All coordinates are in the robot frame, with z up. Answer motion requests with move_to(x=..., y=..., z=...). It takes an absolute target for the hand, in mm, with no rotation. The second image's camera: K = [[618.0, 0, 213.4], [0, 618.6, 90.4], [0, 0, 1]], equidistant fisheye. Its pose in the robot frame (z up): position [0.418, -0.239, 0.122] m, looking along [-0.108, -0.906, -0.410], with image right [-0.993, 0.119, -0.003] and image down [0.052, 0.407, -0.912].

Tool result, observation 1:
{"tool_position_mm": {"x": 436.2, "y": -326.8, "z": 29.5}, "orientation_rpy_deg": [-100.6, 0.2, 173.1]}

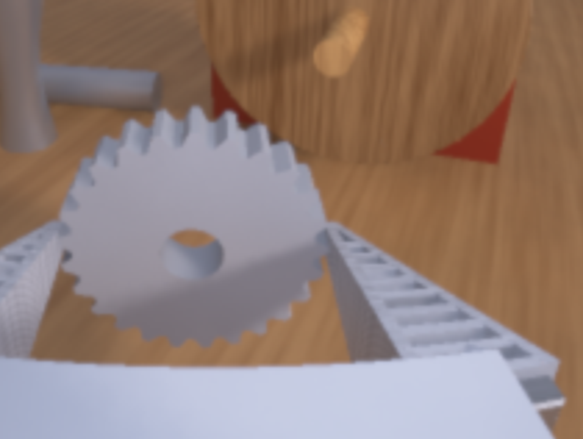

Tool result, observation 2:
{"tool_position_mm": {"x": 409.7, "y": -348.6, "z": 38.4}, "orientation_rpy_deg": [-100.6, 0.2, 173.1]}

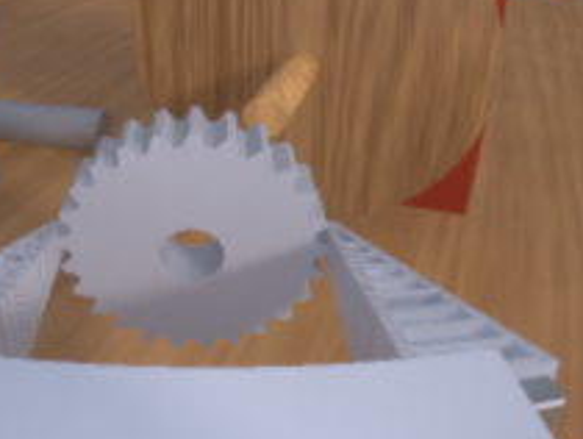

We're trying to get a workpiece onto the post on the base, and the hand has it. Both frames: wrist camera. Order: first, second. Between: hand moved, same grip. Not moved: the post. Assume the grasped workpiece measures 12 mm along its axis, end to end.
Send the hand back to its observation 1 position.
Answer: move_to(x=436.2, y=-326.8, z=29.5)

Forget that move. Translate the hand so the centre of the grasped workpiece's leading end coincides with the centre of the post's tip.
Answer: move_to(x=383.9, y=-396.7, z=39.5)

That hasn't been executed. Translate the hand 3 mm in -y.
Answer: move_to(x=409.7, y=-351.6, z=38.4)
